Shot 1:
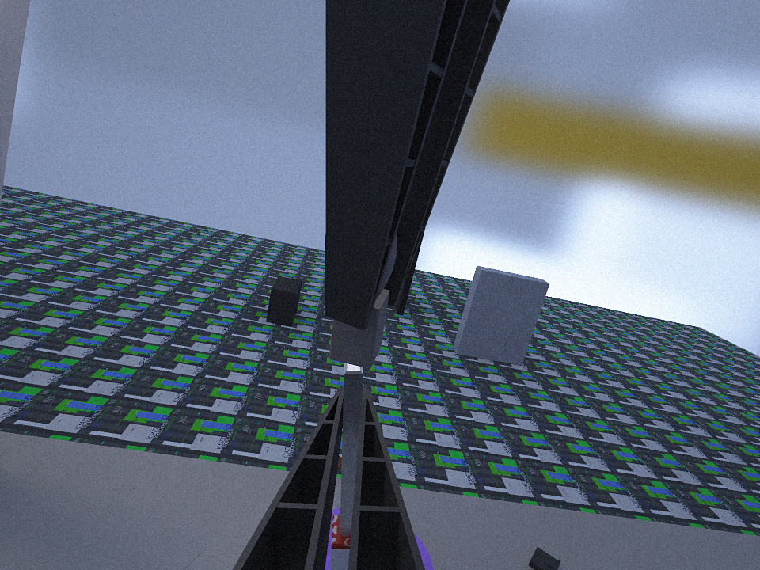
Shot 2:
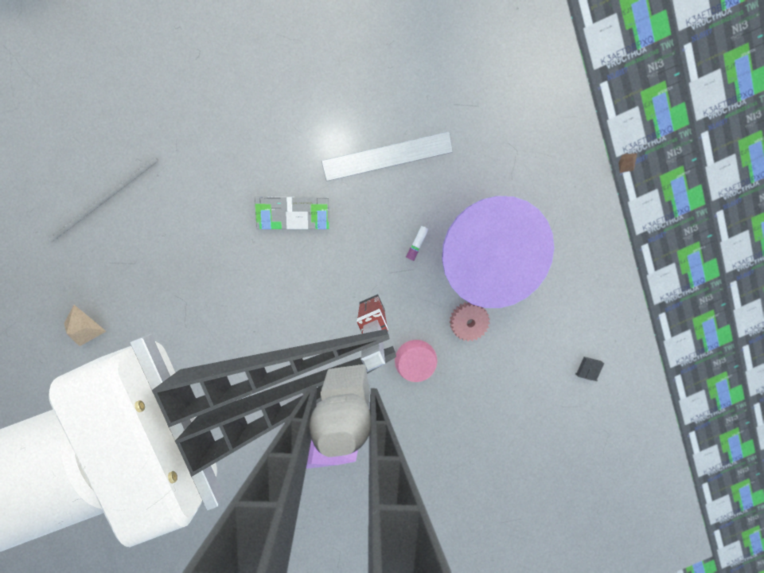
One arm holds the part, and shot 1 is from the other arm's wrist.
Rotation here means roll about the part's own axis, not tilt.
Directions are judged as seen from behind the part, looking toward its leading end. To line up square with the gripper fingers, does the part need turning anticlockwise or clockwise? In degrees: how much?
12 degrees clockwise
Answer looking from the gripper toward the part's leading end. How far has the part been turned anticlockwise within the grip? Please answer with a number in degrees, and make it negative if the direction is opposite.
+12
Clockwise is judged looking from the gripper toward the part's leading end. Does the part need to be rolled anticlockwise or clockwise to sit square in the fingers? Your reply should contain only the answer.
clockwise
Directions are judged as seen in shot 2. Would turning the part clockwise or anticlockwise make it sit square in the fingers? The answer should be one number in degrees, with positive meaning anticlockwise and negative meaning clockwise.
-12
